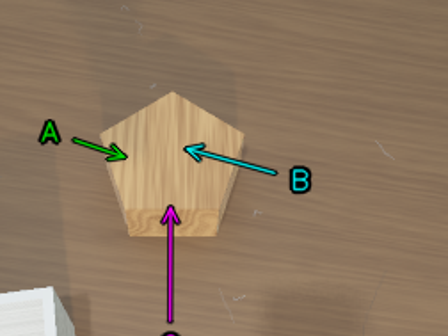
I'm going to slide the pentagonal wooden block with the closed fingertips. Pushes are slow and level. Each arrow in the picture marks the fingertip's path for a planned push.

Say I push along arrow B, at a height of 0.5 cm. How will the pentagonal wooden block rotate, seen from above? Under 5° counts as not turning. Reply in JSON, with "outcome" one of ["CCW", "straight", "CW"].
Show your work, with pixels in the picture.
The push goes from [275, 173] to [187, 148].
In the picture, it goes mostly left.
The center of mass is at [172, 170]. Projected to the push's height, it's at [172, 179].
The push's line passes above the center of mass.
Pushing left, above the center of mass, turns it counterclockwise.
Answer: {"outcome": "CCW"}
